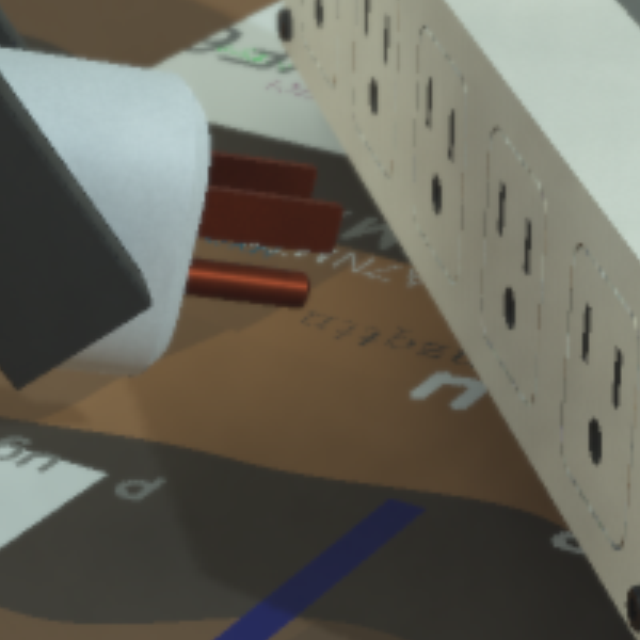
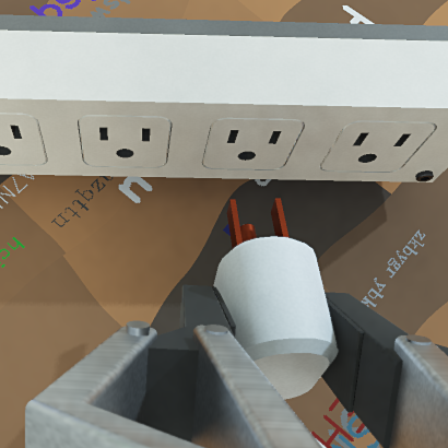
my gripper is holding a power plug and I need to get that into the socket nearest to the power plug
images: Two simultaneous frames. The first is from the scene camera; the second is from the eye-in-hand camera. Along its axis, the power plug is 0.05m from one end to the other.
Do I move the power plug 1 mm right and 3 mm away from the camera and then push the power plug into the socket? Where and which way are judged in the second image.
No. Tilt the power plug's back end 5° left and 11° away from the camera, pivoting on its tip. Then make that move, and push it straight in.
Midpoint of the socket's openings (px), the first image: [512, 265]
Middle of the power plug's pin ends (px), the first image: [315, 247]
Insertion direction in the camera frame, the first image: [0.97, -0.08, 0.24]
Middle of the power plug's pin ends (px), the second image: [249, 215]
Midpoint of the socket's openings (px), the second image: [250, 146]
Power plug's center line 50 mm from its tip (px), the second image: [278, 379]
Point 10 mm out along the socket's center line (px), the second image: [252, 174]
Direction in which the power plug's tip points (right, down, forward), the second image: [-0.05, -0.85, 0.53]
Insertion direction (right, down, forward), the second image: [0.01, -0.94, 0.35]
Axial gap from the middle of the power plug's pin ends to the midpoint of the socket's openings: 25 mm
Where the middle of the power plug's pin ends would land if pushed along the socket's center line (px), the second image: [245, 140]
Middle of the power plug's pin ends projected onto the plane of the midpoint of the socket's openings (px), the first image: [509, 237]
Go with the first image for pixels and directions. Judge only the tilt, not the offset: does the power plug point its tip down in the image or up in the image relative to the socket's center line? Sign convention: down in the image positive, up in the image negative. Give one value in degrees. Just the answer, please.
10
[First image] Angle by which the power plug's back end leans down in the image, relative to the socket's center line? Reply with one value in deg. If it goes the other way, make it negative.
-10
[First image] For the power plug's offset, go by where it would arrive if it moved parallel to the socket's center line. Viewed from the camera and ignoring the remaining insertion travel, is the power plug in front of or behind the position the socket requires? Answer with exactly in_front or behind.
behind
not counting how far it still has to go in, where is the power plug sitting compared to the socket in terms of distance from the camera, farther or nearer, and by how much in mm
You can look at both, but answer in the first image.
farther, 1 mm
